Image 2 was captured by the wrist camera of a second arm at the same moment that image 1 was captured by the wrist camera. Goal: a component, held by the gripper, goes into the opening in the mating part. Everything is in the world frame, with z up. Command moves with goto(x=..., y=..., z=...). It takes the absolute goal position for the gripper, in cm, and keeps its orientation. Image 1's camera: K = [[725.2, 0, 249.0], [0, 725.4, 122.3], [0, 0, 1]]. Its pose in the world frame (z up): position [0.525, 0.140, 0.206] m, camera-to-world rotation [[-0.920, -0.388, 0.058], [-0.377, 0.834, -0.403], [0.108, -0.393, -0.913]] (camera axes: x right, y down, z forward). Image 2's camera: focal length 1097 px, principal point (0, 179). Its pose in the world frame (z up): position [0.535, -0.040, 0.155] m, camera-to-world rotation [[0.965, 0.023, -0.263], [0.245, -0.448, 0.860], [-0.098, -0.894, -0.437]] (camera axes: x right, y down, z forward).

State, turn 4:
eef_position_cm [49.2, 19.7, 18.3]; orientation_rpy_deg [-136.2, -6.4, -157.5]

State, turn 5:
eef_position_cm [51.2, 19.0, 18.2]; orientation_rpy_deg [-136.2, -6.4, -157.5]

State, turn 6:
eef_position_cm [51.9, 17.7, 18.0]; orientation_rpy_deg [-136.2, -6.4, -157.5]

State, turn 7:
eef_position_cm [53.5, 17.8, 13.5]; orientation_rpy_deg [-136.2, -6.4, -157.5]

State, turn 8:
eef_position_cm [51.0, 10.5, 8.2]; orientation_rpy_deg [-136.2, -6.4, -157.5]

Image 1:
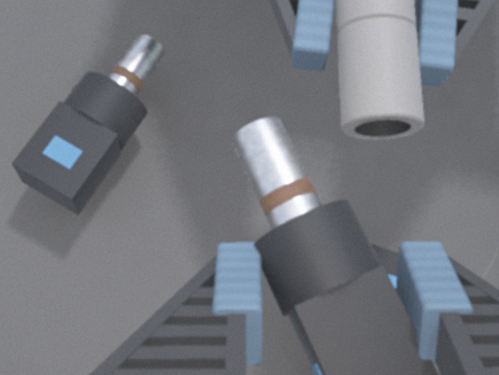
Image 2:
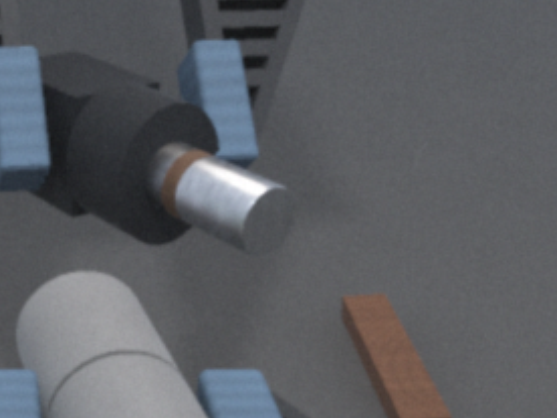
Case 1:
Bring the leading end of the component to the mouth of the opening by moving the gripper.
goto(x=48.7, y=9.1, z=7.4)
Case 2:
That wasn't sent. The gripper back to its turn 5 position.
goto(x=51.2, y=19.0, z=18.2)
